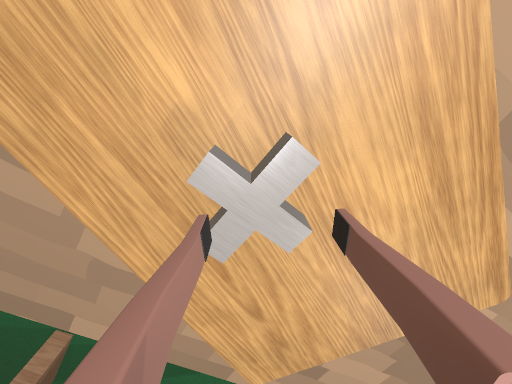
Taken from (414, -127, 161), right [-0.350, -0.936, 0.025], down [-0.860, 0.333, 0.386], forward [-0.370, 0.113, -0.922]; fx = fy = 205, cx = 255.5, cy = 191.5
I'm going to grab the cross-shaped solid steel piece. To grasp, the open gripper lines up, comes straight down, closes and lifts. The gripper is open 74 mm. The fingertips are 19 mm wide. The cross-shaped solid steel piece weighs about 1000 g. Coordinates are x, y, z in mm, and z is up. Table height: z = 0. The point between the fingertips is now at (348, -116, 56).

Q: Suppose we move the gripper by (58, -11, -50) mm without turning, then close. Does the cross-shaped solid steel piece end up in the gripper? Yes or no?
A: No

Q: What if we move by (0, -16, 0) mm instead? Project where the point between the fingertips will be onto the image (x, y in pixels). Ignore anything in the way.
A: (297, 216)

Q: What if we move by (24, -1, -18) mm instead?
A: (258, 179)

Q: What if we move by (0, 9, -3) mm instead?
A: (257, 227)

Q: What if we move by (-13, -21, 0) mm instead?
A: (311, 232)

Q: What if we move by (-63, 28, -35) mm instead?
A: (260, 271)

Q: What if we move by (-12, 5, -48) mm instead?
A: (265, 208)

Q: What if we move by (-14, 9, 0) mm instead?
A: (265, 247)

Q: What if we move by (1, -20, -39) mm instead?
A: (291, 188)
